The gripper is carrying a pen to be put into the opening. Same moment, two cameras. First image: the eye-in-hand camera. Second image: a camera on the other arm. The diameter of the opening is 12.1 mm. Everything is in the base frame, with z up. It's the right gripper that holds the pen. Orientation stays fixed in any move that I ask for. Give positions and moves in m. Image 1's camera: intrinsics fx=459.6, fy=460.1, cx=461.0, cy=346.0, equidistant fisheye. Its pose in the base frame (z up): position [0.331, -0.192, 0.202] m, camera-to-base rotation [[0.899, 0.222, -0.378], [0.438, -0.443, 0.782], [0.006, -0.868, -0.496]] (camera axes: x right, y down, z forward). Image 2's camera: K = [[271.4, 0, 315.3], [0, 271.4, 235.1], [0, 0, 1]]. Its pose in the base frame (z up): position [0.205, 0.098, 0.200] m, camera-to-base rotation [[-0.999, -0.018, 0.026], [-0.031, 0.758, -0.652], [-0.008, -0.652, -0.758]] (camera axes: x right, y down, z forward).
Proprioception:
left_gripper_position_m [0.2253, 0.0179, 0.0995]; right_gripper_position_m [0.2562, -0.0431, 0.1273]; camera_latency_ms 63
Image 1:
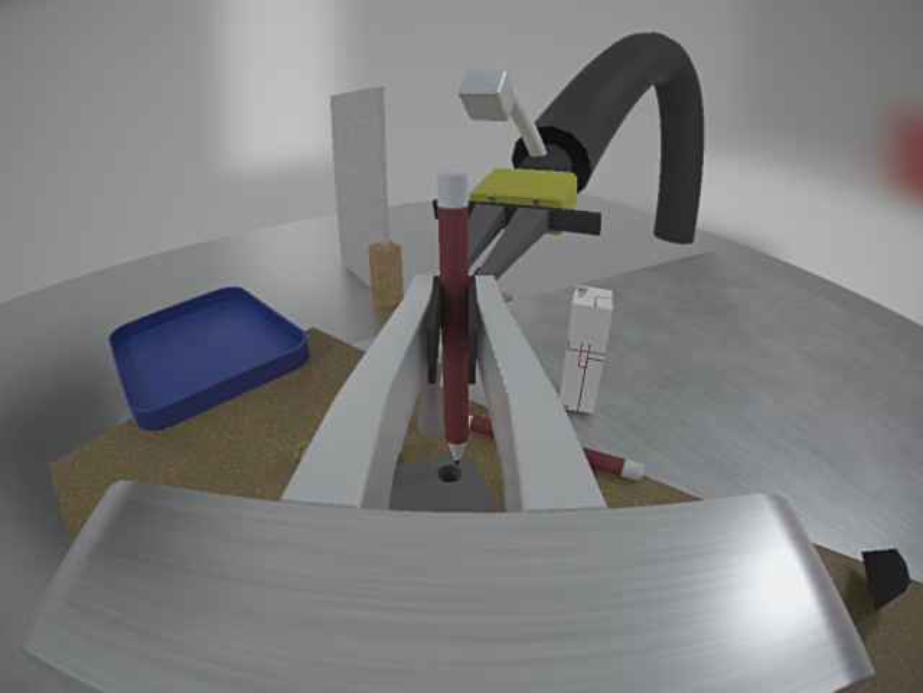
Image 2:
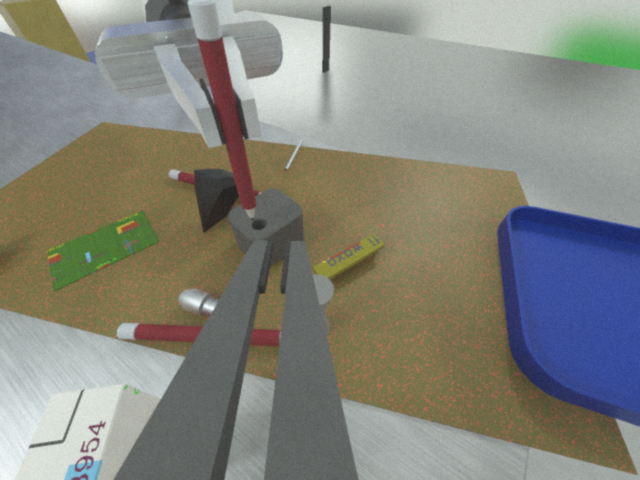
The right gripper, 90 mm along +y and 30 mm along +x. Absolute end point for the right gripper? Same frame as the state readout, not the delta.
[0.2862, 0.0469, 0.1273]

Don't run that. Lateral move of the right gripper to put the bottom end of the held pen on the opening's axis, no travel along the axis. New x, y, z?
[0.2527, -0.0445, 0.1273]
